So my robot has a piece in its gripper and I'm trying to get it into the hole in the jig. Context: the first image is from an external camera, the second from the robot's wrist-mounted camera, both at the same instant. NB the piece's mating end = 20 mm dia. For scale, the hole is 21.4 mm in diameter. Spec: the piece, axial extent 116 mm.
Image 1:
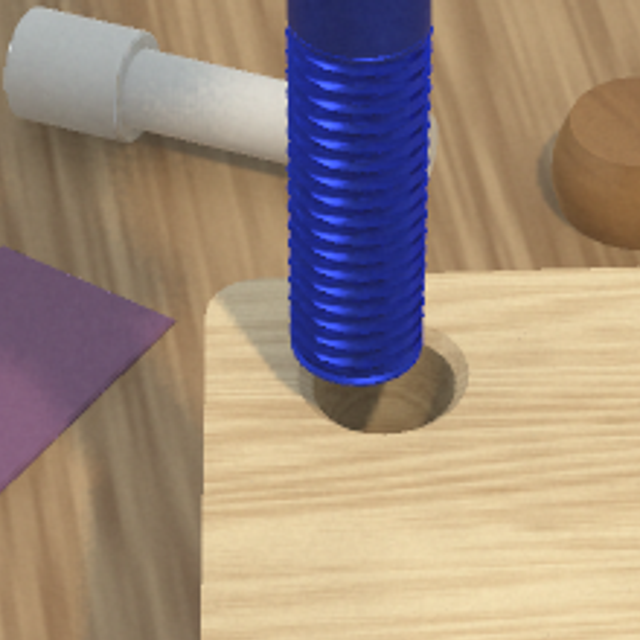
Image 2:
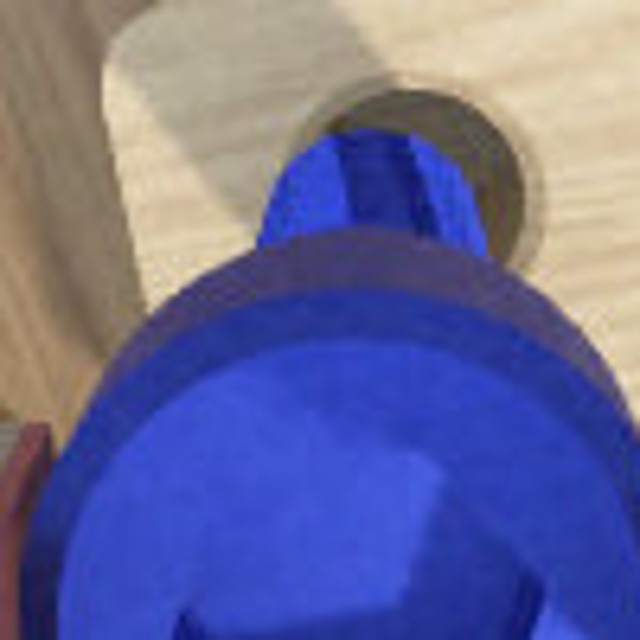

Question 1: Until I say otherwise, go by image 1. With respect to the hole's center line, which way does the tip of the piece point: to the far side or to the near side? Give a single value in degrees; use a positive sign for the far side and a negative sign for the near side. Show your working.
Tip at (356, 345)
50 mm back along its center line: (359, 63)
If it were straight, that would be at (339, 66)
The difference has a component of 3.0 px to the far side
At about 4.59 px/mm, that's 3.0 / 4.59 = 0.7 mm
Its rear end leans asin(0.7 / 50) = 1° that way, so its tip points to the near side
=> -1
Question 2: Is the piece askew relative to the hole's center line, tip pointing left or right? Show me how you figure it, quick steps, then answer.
Tip at (356, 345)
50 mm back along its center line: (359, 63)
If it were straight, that would be at (339, 66)
The difference has a component of 19.8 px right
At about 7.42 px/mm, that's 19.8 / 7.42 = 2.7 mm
Its rear end leans asin(2.7 / 50) = 3° that way, so its tip points left
=> Left
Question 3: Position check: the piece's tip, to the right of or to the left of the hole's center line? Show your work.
Tip at (356, 345), hole at (383, 375)
Gap along the axis ≈ 6.7 mm
Pushed straight in, it lands at (358, 379)
Its miss has a component of 25.1 px left
Scale that way ≈ 6.76 px/mm
Offset = 25.1 / 6.76 = 3.7 mm
=> Left
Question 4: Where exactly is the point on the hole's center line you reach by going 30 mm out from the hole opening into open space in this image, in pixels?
(375, 216)
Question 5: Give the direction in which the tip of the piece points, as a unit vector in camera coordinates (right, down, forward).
[-0.08, 0.65, 0.76]
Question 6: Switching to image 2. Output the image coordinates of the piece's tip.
(370, 233)
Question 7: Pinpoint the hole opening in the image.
(411, 204)
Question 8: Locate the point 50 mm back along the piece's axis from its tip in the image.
(366, 342)
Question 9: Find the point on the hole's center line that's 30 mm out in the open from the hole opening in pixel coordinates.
(397, 266)
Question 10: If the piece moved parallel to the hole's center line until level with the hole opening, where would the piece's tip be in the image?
(374, 220)
